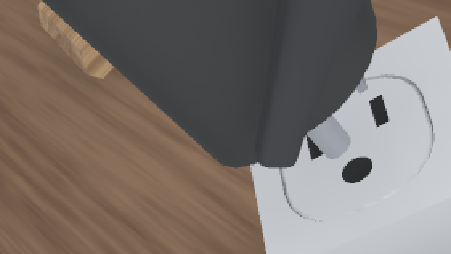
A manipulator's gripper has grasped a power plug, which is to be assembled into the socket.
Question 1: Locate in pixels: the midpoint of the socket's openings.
(351, 147)
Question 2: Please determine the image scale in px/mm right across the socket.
5.9
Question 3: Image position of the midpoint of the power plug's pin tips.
(333, 122)
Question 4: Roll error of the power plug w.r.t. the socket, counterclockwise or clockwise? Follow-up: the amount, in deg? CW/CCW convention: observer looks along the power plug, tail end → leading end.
Clockwise, 1.2°
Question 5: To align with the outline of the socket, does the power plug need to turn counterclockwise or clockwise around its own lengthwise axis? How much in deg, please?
Counterclockwise, 1.2°
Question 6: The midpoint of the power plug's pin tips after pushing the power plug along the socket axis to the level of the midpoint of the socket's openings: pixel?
(350, 160)
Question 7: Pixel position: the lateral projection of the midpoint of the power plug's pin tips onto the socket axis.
(334, 109)
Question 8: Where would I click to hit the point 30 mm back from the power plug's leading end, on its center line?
(237, 7)
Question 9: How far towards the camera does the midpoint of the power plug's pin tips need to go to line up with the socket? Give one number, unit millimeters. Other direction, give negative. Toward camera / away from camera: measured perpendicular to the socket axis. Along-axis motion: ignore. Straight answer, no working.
-2.8
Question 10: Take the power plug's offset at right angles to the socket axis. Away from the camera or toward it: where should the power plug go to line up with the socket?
Away from it
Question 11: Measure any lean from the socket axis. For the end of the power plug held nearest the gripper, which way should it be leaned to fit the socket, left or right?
right
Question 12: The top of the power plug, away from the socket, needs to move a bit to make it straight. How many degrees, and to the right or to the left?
9.8° to the right
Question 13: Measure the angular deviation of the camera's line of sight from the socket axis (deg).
45.0°
